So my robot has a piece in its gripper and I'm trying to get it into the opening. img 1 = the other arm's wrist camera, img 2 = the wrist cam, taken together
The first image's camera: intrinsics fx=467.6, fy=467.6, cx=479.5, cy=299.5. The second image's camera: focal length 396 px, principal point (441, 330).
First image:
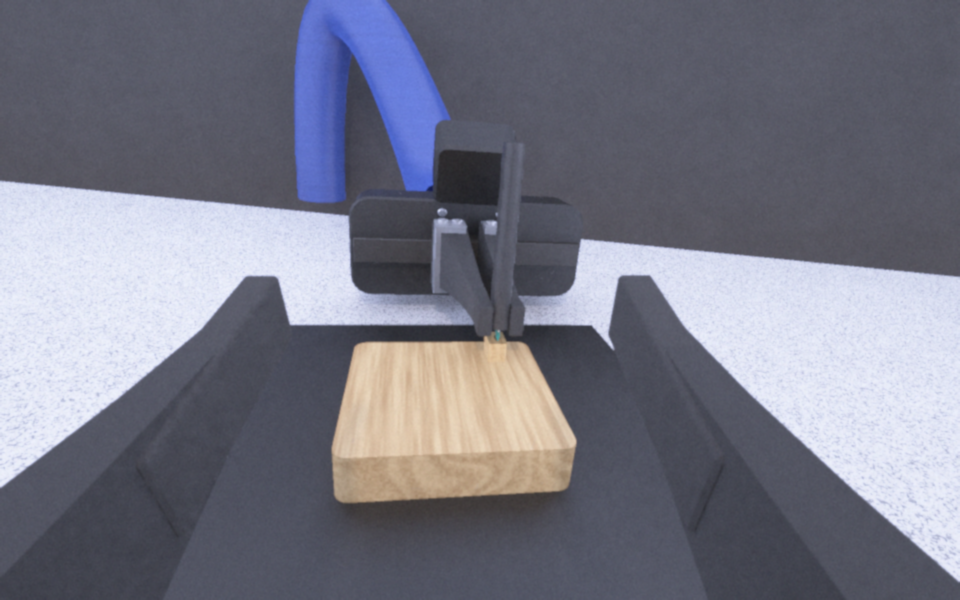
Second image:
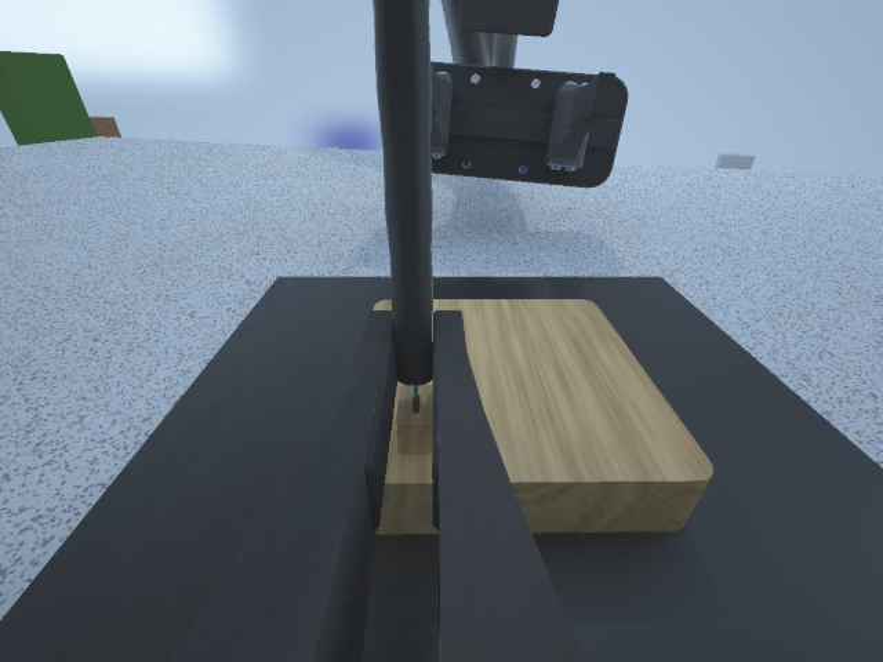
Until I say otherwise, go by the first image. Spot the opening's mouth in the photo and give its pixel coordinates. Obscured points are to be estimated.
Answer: (495, 337)
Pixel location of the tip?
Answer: (497, 338)
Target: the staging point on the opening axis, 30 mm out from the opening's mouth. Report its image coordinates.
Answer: (501, 269)
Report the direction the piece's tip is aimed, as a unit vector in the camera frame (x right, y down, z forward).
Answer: [-0.07, 0.93, 0.36]
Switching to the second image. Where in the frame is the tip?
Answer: (416, 390)
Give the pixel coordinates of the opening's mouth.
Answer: (416, 403)
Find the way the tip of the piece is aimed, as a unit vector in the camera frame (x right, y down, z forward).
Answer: [0.00, 0.85, 0.53]
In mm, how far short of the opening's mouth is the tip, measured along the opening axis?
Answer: 1.1 mm
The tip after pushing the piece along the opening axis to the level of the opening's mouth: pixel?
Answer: (416, 394)
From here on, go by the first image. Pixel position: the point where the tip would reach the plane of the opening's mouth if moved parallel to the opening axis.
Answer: (496, 340)
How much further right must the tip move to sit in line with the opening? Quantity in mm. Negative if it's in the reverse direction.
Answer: -0.6
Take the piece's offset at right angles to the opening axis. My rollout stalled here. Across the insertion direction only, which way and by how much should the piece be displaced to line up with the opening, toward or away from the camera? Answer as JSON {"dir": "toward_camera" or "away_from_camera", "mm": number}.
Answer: {"dir": "away_from_camera", "mm": 2.6}
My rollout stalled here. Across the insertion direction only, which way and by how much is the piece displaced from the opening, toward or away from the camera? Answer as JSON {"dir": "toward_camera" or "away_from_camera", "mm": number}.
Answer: {"dir": "toward_camera", "mm": 2.6}
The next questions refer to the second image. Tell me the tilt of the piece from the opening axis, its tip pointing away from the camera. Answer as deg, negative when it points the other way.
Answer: 0.0
